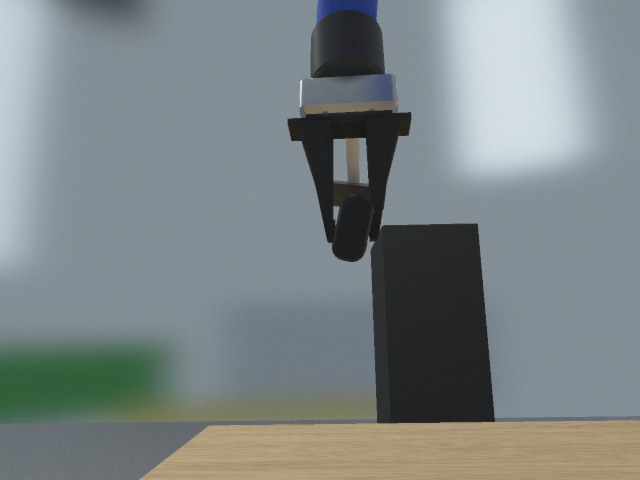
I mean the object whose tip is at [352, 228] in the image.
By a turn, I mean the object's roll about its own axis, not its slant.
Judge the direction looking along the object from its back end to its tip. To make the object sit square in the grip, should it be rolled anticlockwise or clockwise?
Clockwise
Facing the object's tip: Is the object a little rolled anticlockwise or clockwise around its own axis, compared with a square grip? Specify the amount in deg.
13° clockwise
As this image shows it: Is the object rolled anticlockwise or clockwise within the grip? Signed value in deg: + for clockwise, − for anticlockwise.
13
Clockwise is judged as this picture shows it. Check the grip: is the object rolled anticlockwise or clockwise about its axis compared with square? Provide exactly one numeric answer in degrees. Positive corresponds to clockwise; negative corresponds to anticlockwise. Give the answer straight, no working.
13
